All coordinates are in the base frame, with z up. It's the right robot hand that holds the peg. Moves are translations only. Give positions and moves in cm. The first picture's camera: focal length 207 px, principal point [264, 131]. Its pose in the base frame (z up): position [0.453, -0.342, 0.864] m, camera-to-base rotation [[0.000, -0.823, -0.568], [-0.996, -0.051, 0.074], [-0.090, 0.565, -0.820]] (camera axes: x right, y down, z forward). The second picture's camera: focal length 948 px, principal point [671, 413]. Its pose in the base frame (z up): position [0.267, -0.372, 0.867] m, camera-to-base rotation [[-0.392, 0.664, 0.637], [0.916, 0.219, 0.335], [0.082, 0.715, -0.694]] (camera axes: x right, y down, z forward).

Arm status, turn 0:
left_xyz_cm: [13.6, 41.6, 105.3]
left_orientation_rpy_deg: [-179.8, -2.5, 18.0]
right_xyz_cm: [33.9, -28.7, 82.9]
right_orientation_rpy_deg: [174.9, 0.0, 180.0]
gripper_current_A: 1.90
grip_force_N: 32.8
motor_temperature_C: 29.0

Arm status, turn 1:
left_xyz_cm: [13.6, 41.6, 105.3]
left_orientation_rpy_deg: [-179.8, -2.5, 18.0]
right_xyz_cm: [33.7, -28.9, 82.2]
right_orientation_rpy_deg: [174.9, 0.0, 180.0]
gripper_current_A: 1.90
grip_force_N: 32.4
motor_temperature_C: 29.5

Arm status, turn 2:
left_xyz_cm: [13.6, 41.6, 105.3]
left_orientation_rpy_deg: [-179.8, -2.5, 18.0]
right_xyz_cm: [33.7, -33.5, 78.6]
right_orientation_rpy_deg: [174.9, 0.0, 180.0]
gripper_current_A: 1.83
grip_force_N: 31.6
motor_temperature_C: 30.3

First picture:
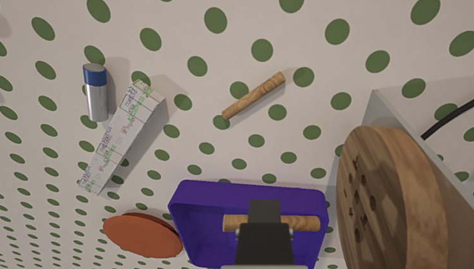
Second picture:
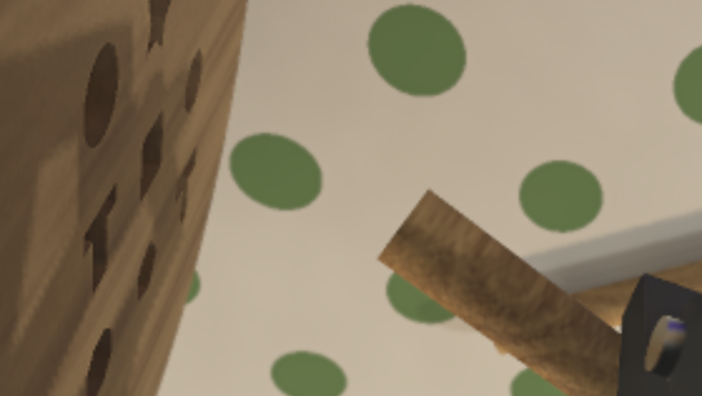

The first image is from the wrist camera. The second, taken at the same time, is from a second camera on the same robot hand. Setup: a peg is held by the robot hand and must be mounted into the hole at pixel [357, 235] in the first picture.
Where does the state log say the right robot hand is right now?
[33.7, -33.5, 78.6]
